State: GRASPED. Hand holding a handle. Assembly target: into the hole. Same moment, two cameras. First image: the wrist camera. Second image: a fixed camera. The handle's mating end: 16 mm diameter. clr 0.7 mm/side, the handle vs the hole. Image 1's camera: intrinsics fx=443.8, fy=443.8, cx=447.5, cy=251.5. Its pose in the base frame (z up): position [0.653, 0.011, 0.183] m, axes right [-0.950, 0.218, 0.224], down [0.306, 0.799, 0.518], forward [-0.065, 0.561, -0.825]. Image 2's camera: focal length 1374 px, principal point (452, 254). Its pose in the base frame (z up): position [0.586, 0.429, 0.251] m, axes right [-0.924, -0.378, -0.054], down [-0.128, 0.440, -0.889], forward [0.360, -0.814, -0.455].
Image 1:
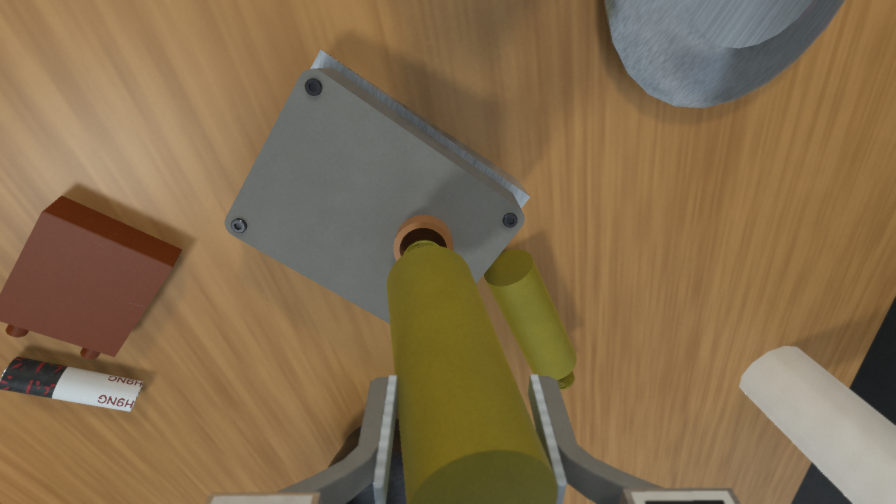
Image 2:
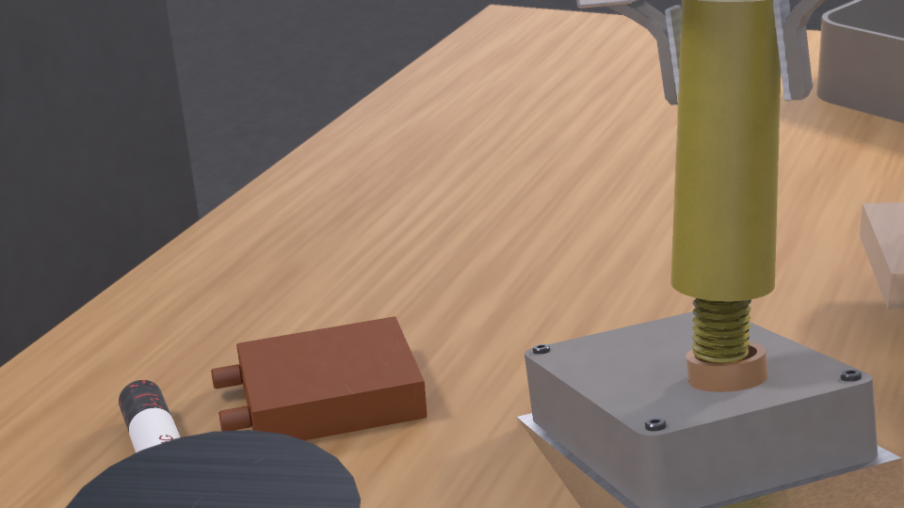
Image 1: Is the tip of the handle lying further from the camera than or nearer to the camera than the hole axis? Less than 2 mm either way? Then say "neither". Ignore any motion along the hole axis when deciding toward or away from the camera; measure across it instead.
further
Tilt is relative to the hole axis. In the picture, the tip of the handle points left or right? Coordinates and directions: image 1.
left
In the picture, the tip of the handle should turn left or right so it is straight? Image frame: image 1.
right
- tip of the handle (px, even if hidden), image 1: (423, 259)
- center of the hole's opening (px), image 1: (423, 250)
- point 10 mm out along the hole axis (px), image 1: (422, 261)
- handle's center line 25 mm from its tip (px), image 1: (431, 292)
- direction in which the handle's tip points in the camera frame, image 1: [-0.15, -0.40, 0.90]
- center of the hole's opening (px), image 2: (725, 353)
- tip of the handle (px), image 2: (720, 352)
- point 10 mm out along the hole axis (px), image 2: (722, 319)
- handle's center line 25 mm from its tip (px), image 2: (723, 267)
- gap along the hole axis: 0.0011 m
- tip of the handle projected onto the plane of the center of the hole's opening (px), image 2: (720, 356)
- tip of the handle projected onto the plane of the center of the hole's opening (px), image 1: (423, 257)
